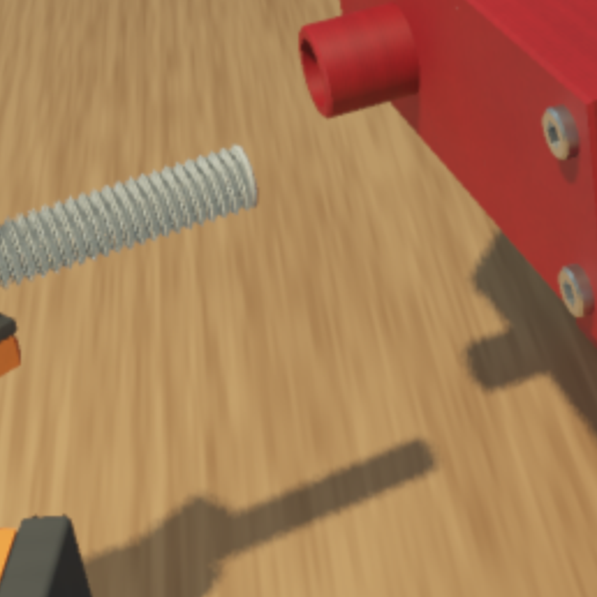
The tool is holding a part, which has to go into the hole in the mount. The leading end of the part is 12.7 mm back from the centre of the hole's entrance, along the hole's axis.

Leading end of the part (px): (247, 175)
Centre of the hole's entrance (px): (312, 72)
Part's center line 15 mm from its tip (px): (122, 215)
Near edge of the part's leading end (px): (254, 174)
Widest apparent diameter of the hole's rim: 71 px
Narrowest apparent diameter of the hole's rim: 15 px
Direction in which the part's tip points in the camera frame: [0.88, -0.25, 0.40]
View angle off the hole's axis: 78°
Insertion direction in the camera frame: [0.91, -0.23, 0.33]
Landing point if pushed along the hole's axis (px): (348, 146)
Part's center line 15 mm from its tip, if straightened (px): (120, 212)
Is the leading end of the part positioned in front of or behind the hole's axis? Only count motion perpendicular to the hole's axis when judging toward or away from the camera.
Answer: In front
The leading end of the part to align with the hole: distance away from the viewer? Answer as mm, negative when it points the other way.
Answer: +9.0
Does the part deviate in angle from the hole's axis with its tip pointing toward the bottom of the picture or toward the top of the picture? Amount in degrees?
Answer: Up, 2°
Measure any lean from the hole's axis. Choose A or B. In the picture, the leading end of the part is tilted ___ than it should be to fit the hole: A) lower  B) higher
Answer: B
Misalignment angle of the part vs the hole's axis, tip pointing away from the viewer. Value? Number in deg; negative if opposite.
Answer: +4
